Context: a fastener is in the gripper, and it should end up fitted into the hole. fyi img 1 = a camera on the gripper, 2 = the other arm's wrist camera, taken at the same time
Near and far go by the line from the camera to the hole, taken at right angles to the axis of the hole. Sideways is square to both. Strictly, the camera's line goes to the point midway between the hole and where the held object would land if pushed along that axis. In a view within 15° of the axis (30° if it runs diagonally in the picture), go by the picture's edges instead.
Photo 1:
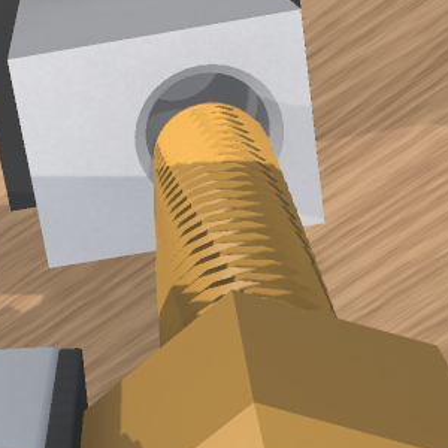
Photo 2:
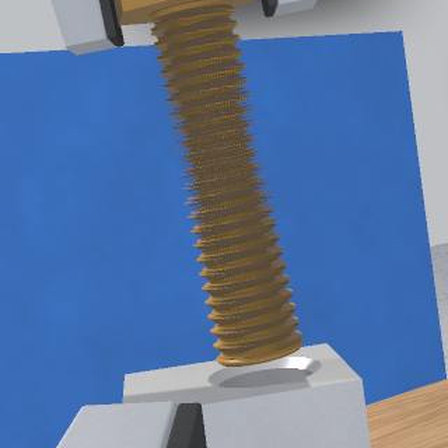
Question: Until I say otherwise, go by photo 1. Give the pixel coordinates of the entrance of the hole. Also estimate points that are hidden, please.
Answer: (209, 136)
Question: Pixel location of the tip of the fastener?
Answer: (211, 156)
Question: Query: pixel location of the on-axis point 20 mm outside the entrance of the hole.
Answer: (229, 180)
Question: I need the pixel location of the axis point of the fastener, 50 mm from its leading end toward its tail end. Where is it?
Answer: (242, 307)
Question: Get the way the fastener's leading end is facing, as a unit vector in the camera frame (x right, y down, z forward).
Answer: [0.06, -0.27, 0.96]
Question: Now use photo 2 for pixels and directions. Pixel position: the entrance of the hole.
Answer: (264, 371)
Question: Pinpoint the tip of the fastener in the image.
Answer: (260, 354)
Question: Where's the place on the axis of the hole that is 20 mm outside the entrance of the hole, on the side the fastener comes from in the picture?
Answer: (253, 282)
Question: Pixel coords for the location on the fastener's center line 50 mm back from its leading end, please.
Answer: (215, 131)
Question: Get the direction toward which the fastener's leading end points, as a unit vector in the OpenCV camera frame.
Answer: [0.20, 0.98, -0.02]
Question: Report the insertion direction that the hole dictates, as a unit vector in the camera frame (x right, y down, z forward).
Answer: [0.12, 0.99, -0.02]
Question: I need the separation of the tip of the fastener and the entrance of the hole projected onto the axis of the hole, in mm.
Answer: 4.4 mm
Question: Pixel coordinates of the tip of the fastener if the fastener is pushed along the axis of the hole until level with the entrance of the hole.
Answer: (263, 374)
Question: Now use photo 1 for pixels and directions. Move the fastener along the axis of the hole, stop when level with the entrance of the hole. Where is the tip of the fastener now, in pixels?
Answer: (207, 147)
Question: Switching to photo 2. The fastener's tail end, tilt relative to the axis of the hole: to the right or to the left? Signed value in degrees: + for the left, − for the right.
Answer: 4
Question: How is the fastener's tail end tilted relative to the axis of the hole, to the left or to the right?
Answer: Left
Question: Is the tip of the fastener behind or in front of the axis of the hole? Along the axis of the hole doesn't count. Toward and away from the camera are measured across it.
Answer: In front
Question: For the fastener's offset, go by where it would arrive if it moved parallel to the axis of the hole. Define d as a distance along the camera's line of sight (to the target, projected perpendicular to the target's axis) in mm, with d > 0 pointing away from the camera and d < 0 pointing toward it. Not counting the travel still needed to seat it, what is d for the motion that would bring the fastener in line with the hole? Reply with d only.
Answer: 1.9
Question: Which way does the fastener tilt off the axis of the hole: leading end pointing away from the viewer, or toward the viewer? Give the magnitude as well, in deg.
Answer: 0°
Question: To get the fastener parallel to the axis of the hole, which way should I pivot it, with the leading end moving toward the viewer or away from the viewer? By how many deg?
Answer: 0°
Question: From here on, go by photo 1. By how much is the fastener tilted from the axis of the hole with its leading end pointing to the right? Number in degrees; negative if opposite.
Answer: 4
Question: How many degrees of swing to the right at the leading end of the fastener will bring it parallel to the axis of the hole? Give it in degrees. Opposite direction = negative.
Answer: -4
